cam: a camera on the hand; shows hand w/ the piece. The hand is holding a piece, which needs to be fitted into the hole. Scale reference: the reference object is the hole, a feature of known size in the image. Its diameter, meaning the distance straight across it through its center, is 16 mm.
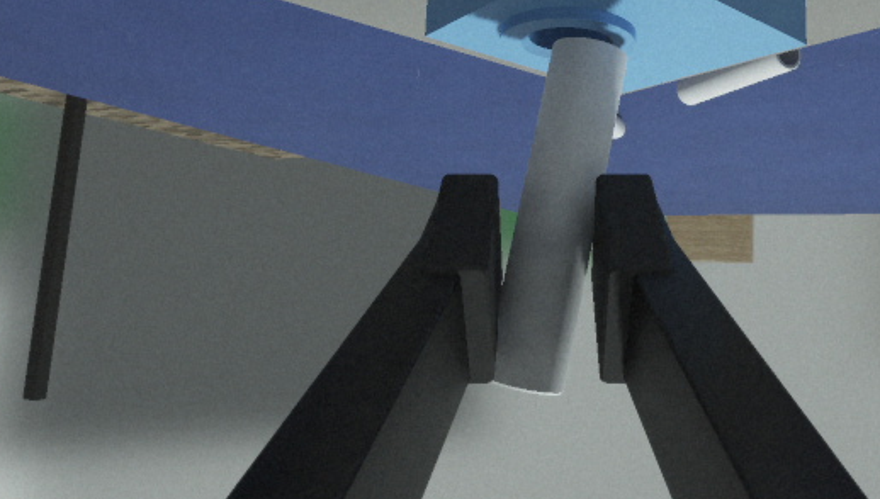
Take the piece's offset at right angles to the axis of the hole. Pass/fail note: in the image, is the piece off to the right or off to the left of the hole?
Off to the right

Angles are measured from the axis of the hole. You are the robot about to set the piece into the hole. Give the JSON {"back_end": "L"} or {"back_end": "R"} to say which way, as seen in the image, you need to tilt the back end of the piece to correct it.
{"back_end": "R"}

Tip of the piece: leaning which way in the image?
Right
